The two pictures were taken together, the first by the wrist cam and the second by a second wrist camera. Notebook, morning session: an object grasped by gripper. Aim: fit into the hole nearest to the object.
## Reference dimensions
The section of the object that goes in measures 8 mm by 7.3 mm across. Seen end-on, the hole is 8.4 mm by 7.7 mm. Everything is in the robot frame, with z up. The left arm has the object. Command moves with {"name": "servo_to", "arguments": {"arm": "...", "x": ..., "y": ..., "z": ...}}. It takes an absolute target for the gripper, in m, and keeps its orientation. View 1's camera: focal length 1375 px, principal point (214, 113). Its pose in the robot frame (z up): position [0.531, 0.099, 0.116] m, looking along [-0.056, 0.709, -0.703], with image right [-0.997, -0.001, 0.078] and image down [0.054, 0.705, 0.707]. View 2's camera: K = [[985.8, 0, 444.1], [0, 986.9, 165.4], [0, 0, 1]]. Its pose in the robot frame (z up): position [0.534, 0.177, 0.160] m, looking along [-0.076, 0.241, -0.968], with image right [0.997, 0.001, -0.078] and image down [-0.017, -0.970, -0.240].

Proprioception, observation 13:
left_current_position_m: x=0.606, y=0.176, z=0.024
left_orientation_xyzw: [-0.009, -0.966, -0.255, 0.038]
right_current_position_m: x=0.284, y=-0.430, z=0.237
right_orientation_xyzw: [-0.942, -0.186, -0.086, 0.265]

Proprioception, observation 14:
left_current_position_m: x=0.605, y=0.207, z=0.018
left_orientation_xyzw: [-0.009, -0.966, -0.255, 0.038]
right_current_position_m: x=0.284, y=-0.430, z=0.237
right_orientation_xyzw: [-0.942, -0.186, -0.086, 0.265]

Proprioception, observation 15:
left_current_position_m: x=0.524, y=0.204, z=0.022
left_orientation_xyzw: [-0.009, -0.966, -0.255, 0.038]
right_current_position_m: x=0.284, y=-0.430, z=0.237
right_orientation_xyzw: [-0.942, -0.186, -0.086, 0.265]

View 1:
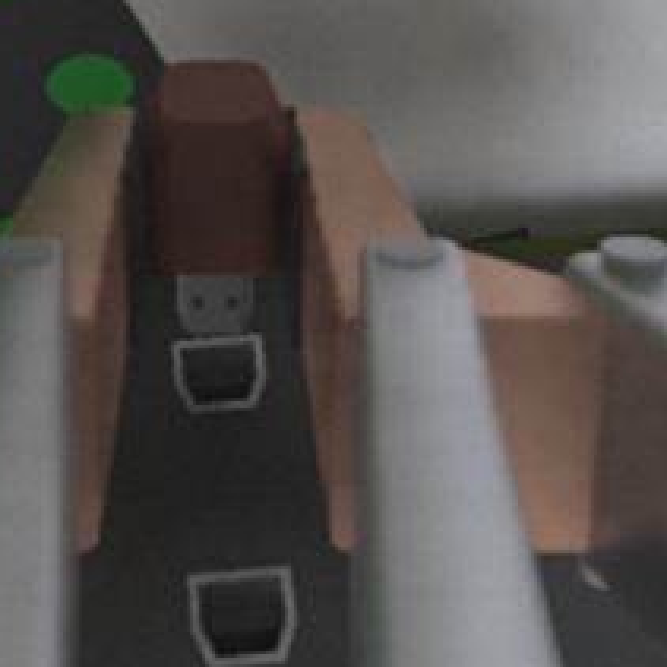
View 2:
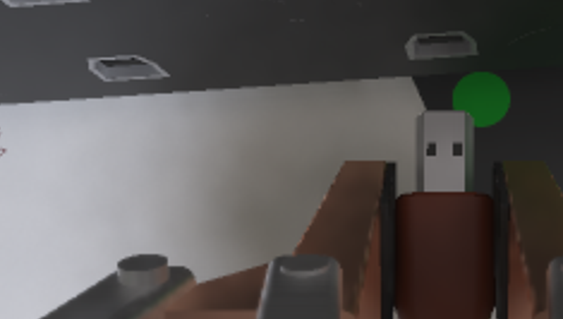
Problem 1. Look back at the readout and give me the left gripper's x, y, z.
x=0.524, y=0.204, z=0.022
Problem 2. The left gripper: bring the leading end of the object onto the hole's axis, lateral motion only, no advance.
{"name": "servo_to", "arguments": {"arm": "left", "x": 0.524, "y": 0.204, "z": 0.024}}
